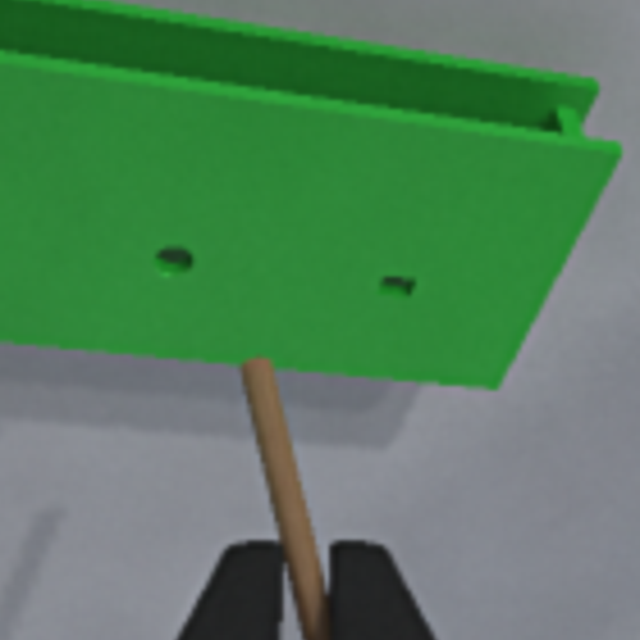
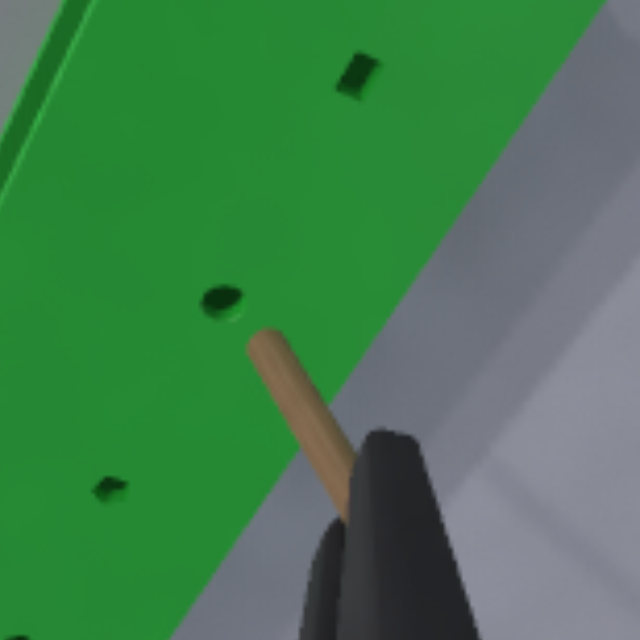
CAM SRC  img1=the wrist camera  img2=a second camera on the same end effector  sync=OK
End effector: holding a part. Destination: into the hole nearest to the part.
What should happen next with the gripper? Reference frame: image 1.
Swing the part's rear end 6.6° left and 10.6° towards the camera, pivoting on its tip. Move the part 9.2 mm left. Then guide it straight in.

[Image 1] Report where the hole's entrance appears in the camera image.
(174, 261)

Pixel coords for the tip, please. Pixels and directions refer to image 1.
(255, 365)

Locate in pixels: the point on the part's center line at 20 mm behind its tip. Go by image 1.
(289, 507)

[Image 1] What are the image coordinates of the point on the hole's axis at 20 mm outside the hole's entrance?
(181, 374)

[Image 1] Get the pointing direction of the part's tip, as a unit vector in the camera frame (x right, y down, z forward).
[-0.21, -0.88, 0.42]

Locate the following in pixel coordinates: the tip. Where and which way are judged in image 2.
(265, 344)

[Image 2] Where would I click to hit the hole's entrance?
(223, 304)

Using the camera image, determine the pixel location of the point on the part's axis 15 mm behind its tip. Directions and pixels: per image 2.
(317, 432)

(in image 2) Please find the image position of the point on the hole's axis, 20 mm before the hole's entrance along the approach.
(242, 421)

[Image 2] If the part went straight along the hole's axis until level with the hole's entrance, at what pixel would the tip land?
(245, 236)

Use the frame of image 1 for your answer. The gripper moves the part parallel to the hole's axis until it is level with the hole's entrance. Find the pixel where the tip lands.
(244, 258)
